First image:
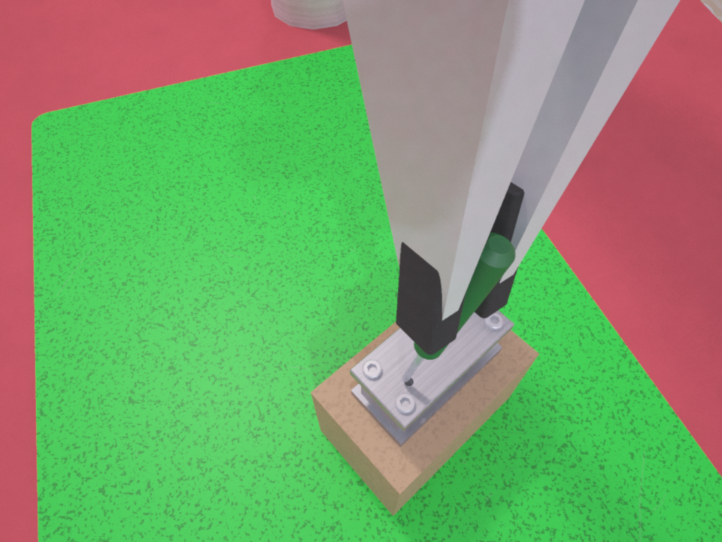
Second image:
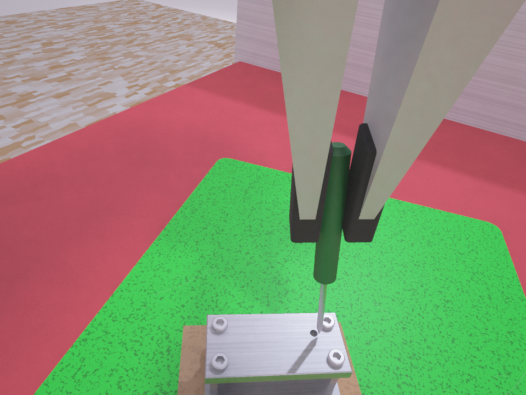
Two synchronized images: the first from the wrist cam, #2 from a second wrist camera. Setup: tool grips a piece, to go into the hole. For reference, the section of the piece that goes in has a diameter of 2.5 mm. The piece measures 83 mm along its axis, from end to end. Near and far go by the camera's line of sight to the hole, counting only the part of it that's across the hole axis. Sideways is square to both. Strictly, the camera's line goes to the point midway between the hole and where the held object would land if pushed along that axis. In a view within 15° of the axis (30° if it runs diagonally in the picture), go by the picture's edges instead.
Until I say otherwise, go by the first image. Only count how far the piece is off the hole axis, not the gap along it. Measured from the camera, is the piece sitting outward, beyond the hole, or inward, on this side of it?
Inward

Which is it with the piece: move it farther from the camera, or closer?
Move it farther from the camera, 1 mm.
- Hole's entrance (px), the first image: [408, 381]
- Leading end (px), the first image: [403, 381]
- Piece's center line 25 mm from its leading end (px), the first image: [422, 353]
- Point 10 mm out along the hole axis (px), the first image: [411, 370]
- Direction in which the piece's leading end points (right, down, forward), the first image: [-0.16, 0.51, 0.85]
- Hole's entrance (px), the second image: [313, 333]
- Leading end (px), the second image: [319, 333]
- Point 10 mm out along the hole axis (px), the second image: [318, 319]
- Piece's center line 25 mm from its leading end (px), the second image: [323, 288]
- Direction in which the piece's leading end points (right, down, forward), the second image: [0.01, 0.87, 0.50]
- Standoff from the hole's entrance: 1 mm
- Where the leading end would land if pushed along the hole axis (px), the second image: [318, 335]
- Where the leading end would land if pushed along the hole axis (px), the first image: [403, 382]
